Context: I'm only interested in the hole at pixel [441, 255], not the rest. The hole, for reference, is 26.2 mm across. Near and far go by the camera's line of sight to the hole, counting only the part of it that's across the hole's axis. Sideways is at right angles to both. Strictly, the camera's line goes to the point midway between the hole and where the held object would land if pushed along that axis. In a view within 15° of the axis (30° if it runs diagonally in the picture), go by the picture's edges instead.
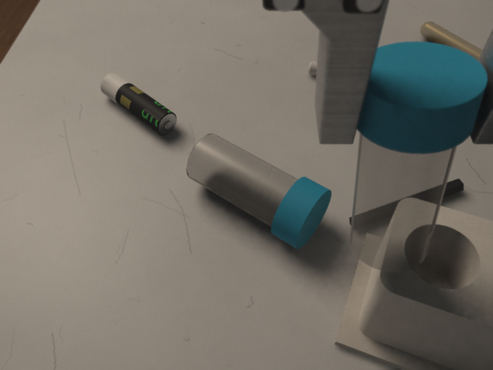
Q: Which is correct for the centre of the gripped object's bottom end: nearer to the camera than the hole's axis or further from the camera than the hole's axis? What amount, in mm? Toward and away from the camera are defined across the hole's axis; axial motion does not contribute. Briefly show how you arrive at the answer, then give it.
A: Tip at x=388, y=242, hole at x=441, y=255
Gap along the axis ≈ 11.3 mm
Pushed straight in, it lands at x=380, y=259
Its miss has a component of 32.8 px nearer to the camera
Scale that way ≈ 2.34 px/mm
Offset = 32.8 / 2.34 = 14.0 mm
Final answer: 14.0 mm nearer
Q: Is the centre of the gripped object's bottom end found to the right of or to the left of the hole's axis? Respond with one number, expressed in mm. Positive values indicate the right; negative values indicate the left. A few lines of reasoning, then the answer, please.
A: Tip at x=388, y=242, hole at x=441, y=255
Gap along the axis ≈ 11.3 mm
Pushed straight in, it lands at x=380, y=259
Its miss has a component of 51.5 px to the left
Scale that way ≈ 3.02 px/mm
Offset = 51.5 / 3.02 = 17.1 mm
Final answer: -17.1
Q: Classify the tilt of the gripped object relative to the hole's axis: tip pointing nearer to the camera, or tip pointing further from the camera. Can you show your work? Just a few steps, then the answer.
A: Tip at x=388, y=242
50 mm back along its center line: x=410, y=122
If it were straight, that would be at x=434, y=140
The difference has a component of 9.4 px further from the camera
At about 2.76 px/mm, that's 9.4 / 2.76 = 3.4 mm
Its back end leans asin(3.4 / 50) = 4° that way, so its tip points nearer to the camera
Final answer: nearer
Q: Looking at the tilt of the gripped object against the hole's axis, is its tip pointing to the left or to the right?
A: right
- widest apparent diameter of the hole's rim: 80 px
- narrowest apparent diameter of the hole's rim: 60 px
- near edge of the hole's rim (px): x=427, y=282
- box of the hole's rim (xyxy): [404, 224, 480, 289]
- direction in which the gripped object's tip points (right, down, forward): [0.09, 0.72, 0.69]
